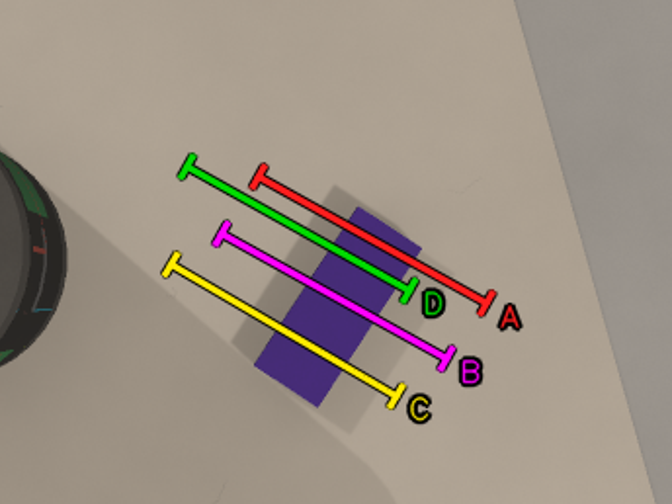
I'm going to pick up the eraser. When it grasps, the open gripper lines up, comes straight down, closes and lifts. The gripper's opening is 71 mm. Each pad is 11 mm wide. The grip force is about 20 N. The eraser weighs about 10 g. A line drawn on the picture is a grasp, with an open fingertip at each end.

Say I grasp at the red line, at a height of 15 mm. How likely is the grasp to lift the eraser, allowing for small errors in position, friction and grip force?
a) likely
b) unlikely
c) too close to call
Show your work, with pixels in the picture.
Open fingertips: (258, 176) and (486, 303)
Way in: clear.
Between the pads: nothing. They close 4 mm short of it.
Answer: b
